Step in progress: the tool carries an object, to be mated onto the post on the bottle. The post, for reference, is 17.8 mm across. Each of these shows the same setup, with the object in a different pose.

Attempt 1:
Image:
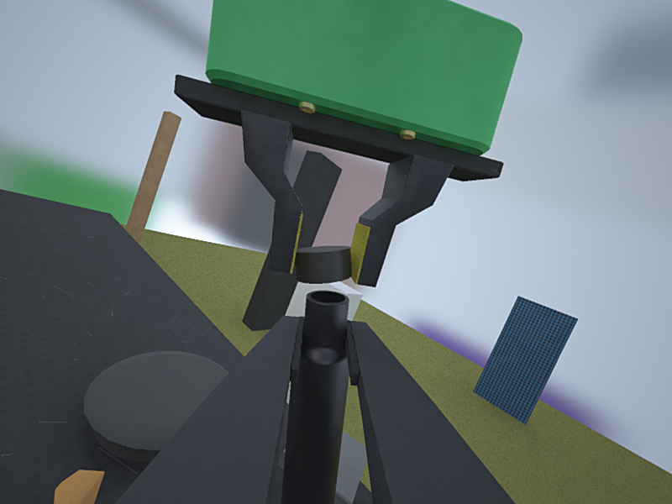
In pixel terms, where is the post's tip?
[327, 296]

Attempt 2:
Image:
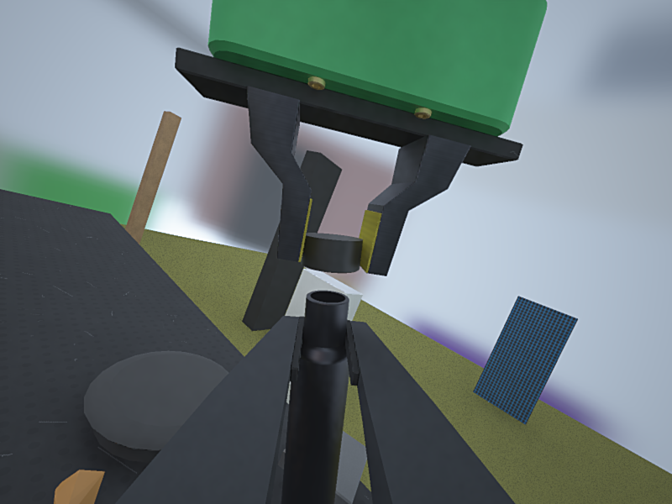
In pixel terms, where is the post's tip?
[327, 296]

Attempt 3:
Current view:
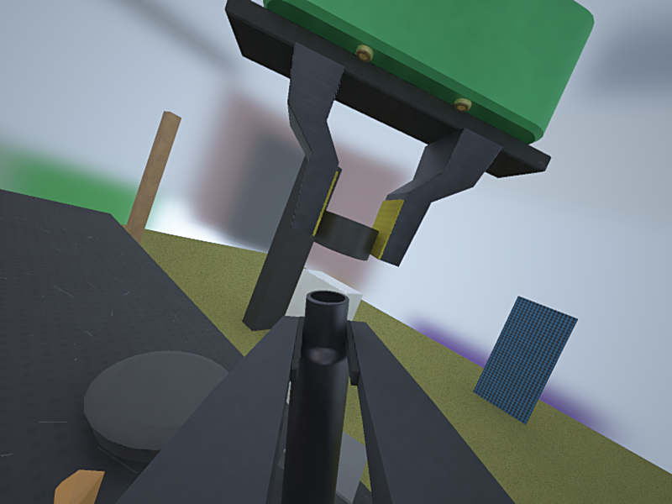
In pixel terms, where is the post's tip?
[327, 296]

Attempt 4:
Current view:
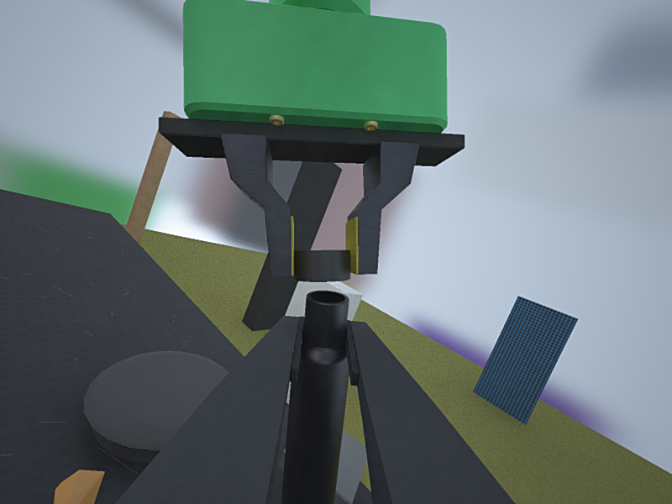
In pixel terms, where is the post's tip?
[327, 296]

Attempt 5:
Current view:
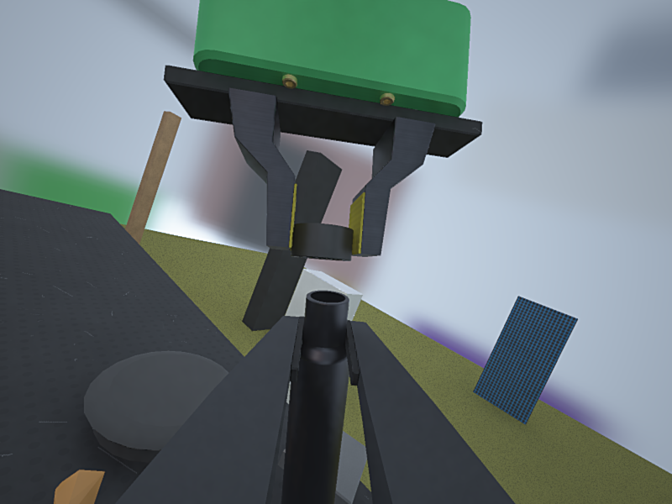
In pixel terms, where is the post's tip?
[327, 296]
